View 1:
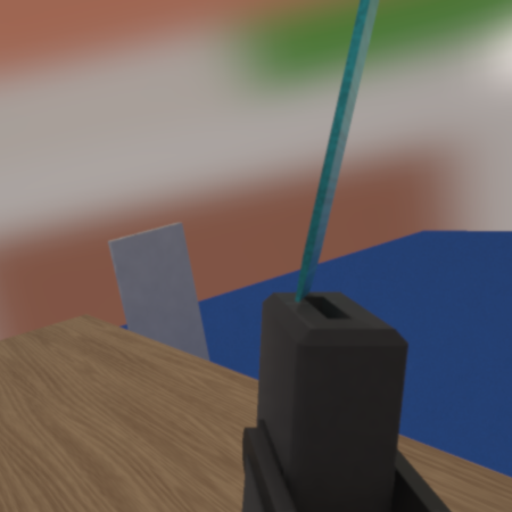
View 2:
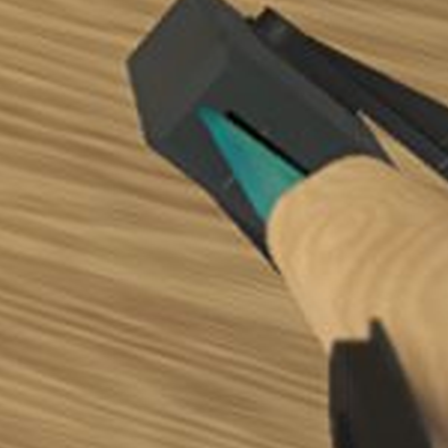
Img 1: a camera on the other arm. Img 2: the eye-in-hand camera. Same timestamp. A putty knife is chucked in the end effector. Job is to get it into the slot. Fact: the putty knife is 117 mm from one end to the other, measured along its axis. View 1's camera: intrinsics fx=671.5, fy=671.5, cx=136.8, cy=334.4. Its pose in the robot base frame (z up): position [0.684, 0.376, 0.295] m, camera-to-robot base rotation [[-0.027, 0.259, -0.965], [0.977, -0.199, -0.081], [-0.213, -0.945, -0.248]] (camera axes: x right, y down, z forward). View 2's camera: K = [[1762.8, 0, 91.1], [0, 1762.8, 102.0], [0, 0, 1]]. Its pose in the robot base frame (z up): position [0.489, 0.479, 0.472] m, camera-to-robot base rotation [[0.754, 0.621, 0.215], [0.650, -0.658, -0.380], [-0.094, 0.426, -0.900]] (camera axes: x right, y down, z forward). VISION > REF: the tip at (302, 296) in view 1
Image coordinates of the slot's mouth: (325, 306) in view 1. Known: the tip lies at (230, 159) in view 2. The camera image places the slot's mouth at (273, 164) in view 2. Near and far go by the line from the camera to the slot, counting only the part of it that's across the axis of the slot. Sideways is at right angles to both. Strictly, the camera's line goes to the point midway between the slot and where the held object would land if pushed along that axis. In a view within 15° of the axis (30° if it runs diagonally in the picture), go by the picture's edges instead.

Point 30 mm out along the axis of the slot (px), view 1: (337, 136)
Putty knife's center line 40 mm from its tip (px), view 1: (353, 75)
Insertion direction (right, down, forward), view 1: [0.00, 0.97, 0.26]
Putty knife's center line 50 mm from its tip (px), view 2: (334, 245)
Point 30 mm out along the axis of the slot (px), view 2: (310, 244)
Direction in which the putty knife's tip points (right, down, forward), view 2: [-0.14, -0.15, 0.98]
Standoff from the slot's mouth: 1 mm
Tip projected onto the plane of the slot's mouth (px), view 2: (229, 157)
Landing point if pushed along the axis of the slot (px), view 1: (302, 300)
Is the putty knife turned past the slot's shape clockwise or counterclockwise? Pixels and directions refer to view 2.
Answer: clockwise
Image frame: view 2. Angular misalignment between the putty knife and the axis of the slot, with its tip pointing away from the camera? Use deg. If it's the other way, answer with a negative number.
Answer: 5
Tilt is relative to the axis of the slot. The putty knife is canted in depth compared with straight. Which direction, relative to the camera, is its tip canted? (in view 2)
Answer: Away from the camera
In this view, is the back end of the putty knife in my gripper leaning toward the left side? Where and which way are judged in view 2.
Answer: No
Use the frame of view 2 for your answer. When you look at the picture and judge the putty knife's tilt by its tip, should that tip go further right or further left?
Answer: The tip should go further right.
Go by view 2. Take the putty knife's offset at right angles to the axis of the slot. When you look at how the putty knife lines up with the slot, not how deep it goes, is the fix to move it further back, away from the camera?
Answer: Yes
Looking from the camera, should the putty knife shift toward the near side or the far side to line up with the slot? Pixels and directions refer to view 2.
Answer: Far side
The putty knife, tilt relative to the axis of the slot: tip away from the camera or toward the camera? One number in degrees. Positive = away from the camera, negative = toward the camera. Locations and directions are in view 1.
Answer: -3
